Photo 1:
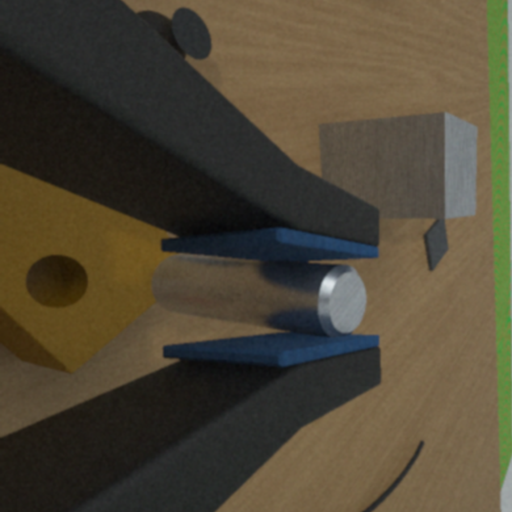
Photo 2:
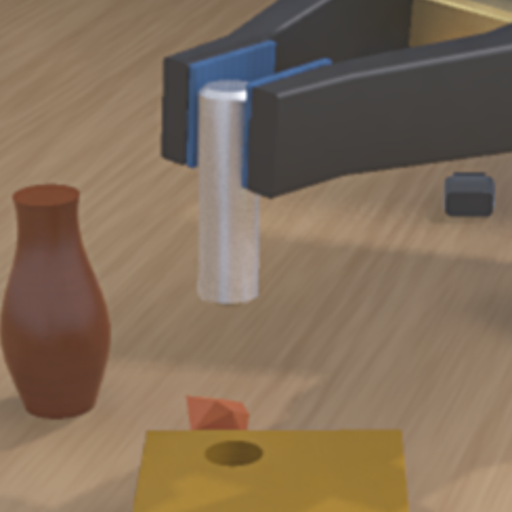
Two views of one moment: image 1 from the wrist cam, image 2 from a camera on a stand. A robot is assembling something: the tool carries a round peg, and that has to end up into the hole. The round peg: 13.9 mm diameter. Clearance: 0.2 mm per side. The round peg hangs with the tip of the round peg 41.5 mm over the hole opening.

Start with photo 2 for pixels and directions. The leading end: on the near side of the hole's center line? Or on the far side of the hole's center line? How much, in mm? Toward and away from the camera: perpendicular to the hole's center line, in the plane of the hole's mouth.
near side, 4.0 mm
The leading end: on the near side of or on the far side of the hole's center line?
near side
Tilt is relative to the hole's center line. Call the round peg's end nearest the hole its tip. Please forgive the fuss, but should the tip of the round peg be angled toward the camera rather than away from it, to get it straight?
No
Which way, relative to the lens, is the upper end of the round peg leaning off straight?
Away from the lens
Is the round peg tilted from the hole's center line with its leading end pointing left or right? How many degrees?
left, 2°
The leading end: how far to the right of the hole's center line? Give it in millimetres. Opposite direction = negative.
-0.5
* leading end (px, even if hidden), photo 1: (177, 283)
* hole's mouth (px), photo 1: (58, 281)
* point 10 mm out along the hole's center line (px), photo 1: (81, 284)
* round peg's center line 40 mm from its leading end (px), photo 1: (310, 298)
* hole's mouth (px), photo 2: (233, 453)
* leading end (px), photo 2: (227, 298)
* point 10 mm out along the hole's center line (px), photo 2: (232, 415)
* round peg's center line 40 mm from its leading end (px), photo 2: (229, 127)
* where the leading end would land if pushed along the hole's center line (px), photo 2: (231, 460)
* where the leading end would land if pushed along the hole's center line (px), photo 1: (72, 273)
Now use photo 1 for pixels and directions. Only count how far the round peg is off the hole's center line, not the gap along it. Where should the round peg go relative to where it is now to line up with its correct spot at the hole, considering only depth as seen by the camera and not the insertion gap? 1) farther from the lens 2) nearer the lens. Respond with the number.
2
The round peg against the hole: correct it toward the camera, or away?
toward the camera
